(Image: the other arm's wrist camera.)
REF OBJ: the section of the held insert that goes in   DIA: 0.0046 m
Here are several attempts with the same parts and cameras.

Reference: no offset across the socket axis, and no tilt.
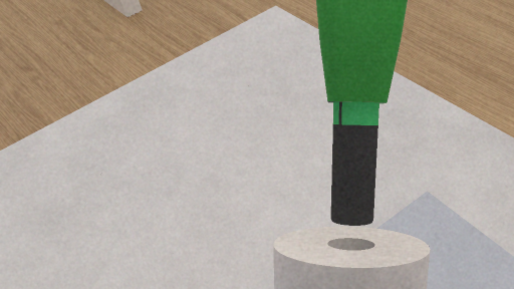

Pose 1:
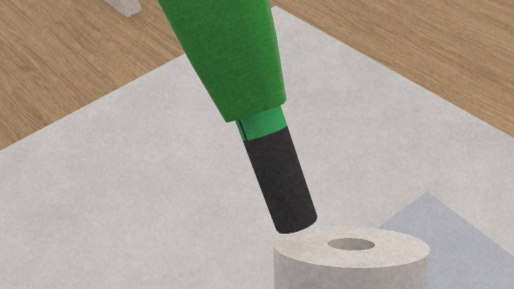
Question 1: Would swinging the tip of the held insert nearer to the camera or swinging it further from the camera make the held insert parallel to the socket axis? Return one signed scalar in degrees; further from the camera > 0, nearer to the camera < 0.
-8
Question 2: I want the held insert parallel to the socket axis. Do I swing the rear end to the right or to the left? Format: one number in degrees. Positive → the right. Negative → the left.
18
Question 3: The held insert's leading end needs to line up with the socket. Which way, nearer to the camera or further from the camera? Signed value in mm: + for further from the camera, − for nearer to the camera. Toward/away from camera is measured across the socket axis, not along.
0.9
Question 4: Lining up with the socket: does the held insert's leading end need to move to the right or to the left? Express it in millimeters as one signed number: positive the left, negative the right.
-5.9
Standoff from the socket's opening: 2.3 mm

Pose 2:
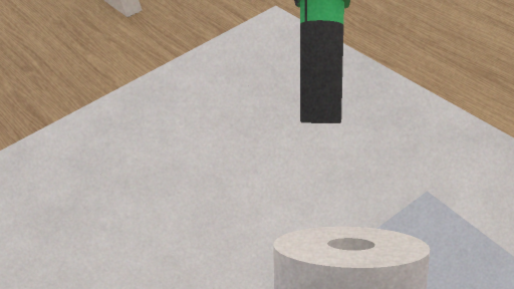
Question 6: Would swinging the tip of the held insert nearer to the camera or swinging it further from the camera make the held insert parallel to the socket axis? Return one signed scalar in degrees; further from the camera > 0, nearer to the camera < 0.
1
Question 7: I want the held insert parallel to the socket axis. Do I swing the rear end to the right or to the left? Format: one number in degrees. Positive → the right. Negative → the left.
0
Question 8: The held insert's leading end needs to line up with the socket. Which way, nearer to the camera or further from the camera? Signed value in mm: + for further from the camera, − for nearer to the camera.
-4.7
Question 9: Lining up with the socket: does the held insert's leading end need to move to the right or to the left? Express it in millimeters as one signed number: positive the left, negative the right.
-3.7
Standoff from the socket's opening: 12.6 mm

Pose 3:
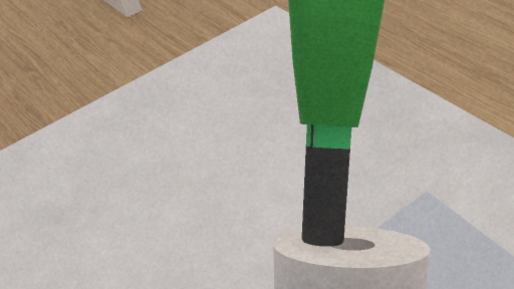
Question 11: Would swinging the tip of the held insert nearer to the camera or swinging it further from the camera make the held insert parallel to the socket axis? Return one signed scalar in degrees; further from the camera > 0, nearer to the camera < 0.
1
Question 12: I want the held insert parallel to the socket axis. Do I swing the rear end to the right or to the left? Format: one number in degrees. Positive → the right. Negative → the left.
-2
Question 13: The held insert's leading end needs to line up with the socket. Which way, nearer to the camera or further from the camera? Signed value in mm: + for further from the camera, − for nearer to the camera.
0.2
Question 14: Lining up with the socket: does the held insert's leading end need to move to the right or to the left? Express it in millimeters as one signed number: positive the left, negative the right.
-3.1
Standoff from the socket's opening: 0.2 mm

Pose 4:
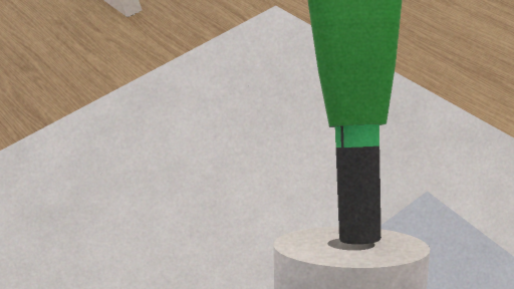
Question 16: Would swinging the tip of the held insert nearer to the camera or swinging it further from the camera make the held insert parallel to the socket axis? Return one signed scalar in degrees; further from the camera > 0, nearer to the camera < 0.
3
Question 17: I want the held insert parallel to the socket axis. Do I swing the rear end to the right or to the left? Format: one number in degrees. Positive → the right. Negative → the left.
4
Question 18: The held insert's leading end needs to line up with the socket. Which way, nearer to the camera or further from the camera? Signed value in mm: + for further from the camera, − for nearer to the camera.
-0.6
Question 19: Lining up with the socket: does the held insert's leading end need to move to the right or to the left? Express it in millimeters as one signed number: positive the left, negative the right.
1.0
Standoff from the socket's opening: 0.3 mm
